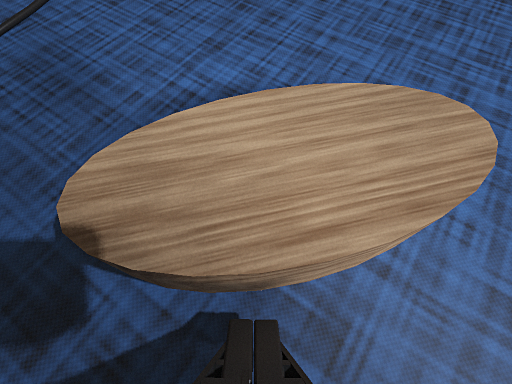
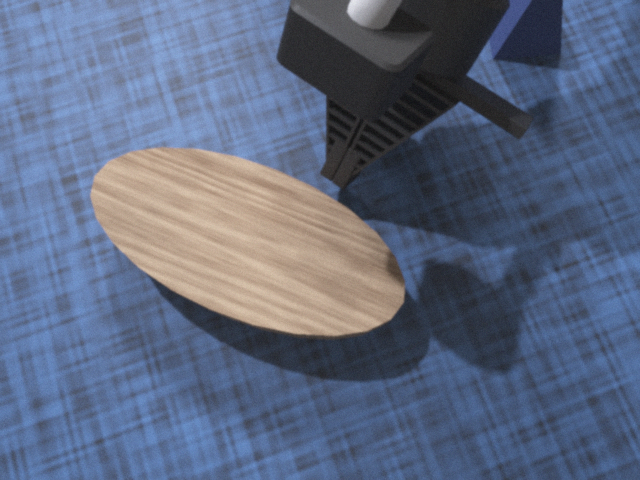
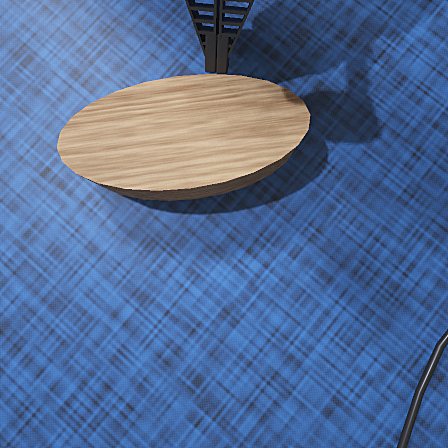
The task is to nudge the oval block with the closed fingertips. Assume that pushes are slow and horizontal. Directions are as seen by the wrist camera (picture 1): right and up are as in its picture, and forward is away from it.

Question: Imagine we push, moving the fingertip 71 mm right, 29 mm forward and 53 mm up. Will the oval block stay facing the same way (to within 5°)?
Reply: No.
